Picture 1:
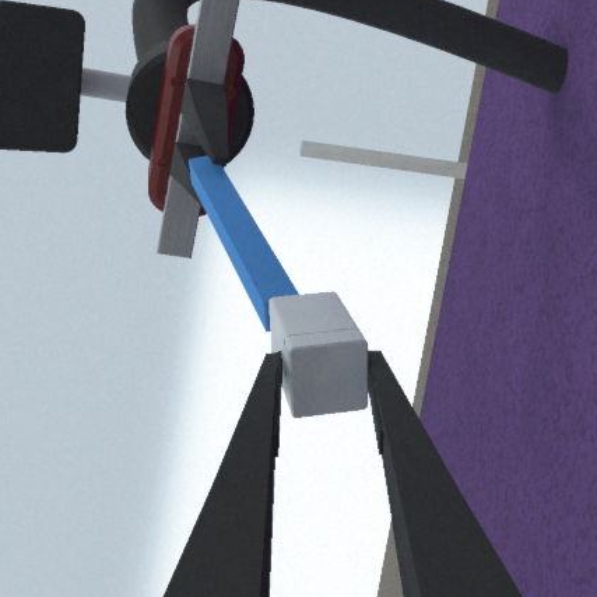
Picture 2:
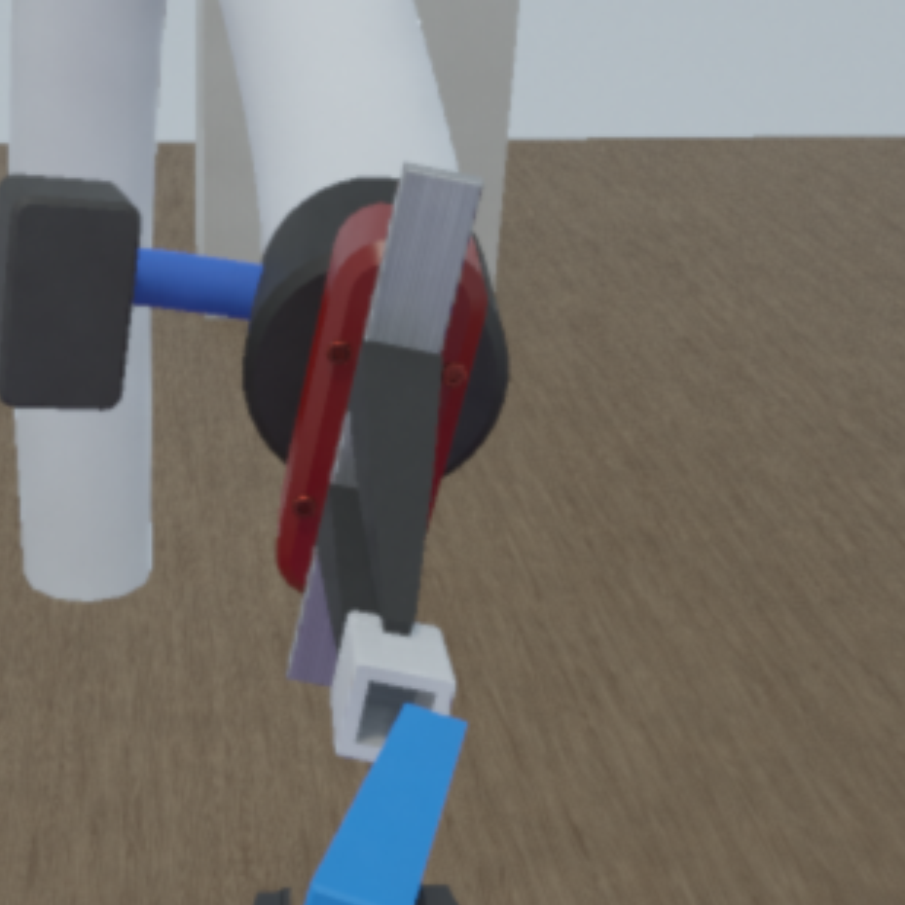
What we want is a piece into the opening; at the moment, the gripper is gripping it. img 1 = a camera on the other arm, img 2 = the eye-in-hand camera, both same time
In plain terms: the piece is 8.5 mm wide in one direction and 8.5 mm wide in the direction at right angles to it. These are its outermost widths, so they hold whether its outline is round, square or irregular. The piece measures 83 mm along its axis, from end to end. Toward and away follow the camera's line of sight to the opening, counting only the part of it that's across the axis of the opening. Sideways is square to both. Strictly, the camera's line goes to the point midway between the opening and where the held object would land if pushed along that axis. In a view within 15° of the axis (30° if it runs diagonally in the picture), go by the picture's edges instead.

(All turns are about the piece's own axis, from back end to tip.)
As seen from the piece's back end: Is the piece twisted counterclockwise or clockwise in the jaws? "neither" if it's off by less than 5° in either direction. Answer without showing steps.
Clockwise
